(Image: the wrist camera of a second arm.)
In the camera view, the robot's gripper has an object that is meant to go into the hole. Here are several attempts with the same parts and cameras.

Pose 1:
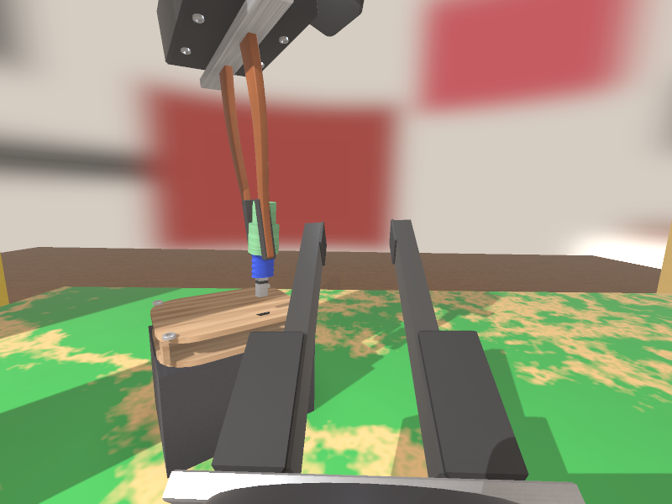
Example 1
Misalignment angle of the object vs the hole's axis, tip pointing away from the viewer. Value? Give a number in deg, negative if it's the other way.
+4.7

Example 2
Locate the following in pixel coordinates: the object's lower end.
(262, 295)

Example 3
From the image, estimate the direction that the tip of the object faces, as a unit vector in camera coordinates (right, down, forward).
[-0.08, 0.97, 0.23]

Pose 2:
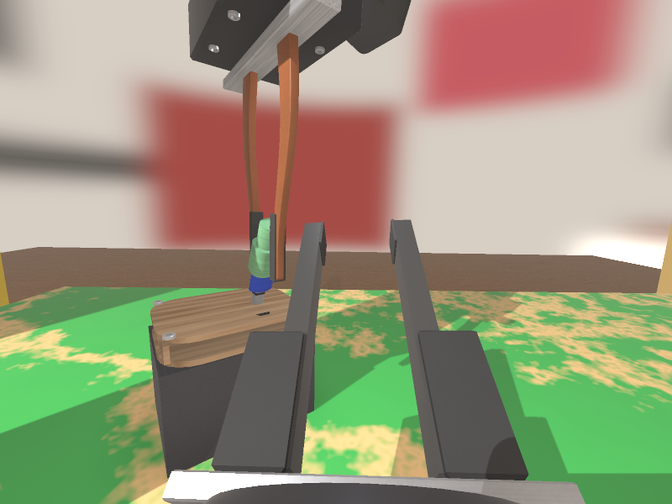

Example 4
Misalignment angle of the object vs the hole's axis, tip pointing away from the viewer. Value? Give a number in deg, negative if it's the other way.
+28.2

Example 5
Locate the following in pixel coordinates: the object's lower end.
(257, 302)

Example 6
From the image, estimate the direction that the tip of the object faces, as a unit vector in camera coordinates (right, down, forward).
[-0.28, 0.79, 0.55]

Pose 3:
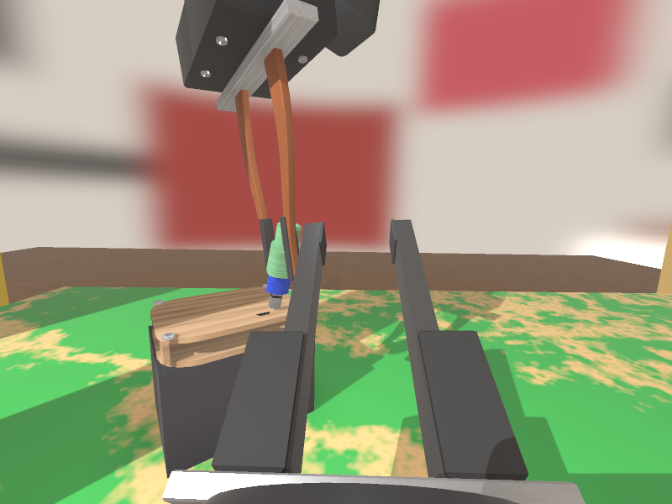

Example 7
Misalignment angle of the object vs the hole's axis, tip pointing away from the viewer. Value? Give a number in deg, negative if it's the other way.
+21.5

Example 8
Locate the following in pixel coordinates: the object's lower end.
(274, 306)

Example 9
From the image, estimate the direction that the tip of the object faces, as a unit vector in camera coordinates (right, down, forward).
[-0.24, 0.85, 0.47]

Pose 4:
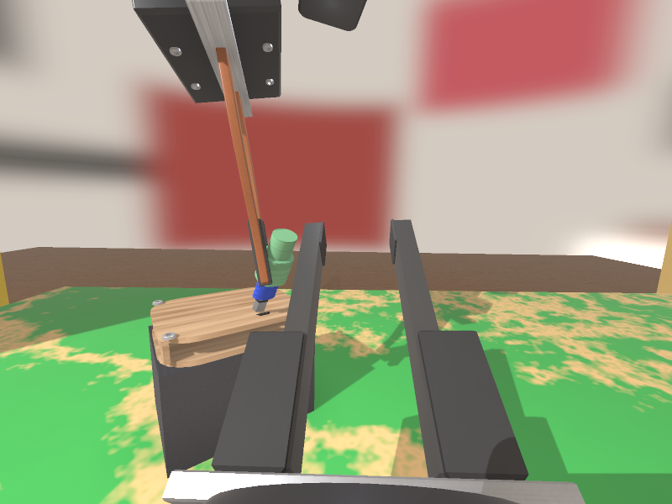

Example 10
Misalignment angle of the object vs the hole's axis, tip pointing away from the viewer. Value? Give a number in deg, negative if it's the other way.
+28.9

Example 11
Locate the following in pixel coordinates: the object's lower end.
(259, 309)

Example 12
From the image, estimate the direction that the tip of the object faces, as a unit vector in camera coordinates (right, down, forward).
[-0.37, 0.77, 0.53]

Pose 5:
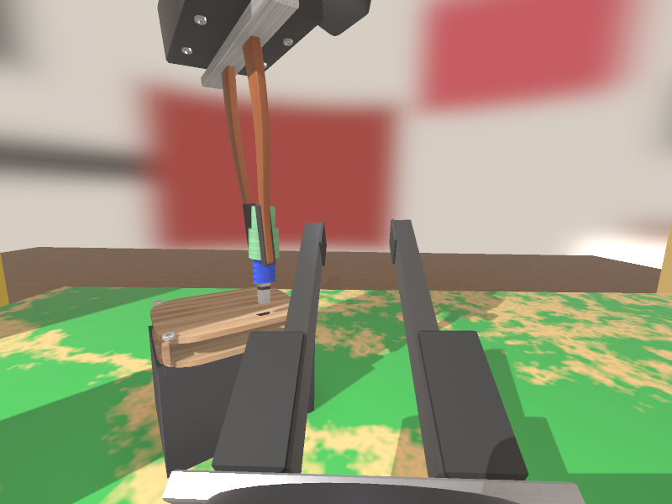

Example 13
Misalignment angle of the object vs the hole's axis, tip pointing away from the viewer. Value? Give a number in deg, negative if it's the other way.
-0.1

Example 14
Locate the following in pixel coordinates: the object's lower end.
(265, 302)

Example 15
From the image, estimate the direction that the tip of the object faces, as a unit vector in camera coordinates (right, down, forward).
[-0.02, 0.99, 0.16]

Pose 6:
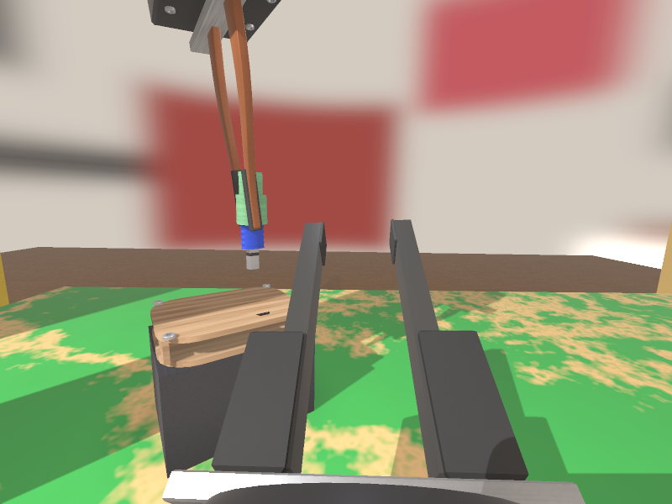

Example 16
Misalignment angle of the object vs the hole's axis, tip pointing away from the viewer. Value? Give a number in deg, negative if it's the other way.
+3.0

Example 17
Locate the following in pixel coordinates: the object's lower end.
(253, 268)

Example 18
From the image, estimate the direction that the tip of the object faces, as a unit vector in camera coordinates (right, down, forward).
[-0.02, 0.98, 0.22]

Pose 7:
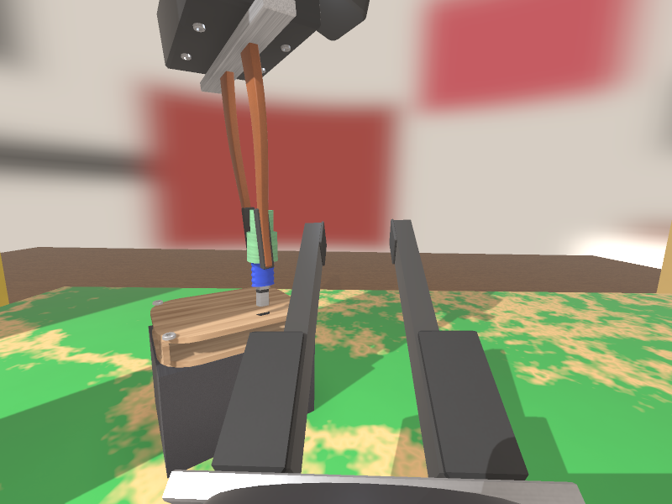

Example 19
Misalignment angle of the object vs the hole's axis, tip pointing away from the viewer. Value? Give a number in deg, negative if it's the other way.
0.0

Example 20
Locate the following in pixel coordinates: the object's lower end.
(263, 305)

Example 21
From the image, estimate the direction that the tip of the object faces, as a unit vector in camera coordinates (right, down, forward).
[-0.02, 0.99, 0.17]

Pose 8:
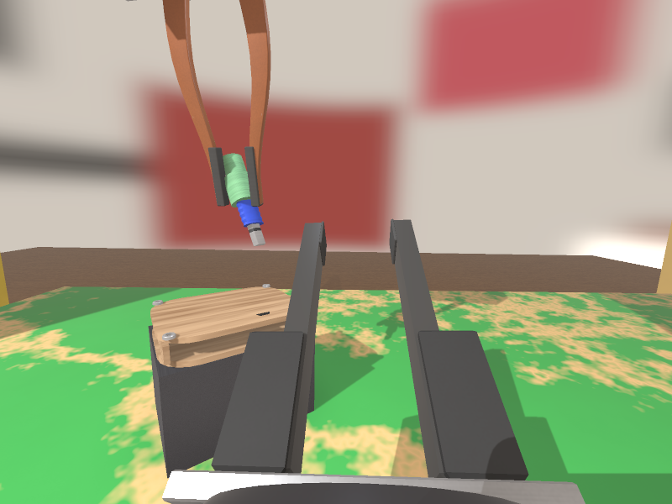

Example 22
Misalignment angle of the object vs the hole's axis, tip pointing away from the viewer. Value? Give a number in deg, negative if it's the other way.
-20.6

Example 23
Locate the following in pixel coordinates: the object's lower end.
(260, 244)

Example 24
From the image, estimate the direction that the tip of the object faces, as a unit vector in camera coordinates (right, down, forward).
[0.34, 0.93, -0.10]
